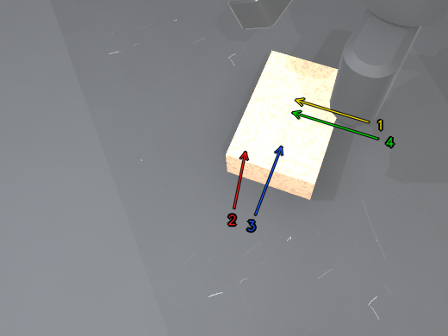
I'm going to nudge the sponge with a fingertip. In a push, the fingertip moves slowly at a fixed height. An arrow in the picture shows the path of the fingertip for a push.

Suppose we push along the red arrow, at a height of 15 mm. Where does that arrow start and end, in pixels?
From [234, 208] to [245, 152]

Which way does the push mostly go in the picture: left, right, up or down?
up

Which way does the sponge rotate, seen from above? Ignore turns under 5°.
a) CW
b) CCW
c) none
a
